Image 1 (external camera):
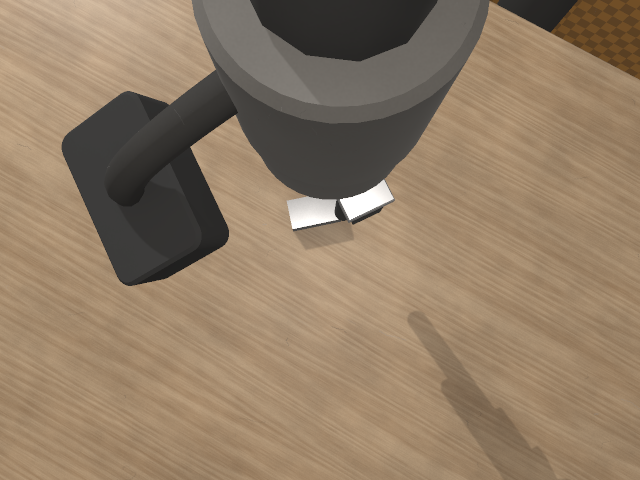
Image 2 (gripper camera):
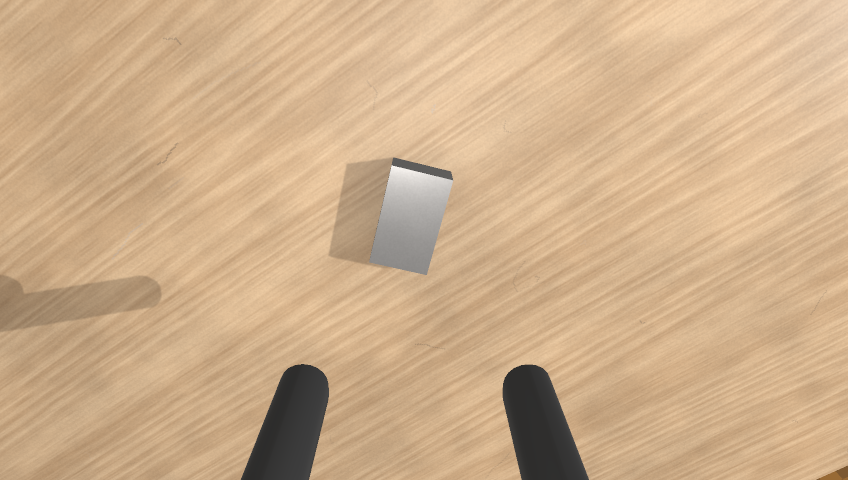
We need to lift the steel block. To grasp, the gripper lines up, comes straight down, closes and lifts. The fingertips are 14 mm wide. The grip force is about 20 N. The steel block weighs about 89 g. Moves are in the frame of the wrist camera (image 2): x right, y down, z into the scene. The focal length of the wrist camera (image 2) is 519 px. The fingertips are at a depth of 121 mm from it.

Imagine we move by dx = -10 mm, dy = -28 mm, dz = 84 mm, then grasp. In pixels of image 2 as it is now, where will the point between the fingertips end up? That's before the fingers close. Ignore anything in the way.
(392, 253)

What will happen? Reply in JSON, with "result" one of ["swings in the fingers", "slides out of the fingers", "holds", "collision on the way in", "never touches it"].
{"result": "holds"}

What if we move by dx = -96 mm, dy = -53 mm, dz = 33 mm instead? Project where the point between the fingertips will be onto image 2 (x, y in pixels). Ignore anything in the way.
(93, 173)

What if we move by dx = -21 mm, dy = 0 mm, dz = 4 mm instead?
(329, 379)

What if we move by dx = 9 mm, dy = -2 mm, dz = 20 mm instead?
(450, 358)

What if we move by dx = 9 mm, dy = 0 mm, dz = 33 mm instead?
(449, 353)
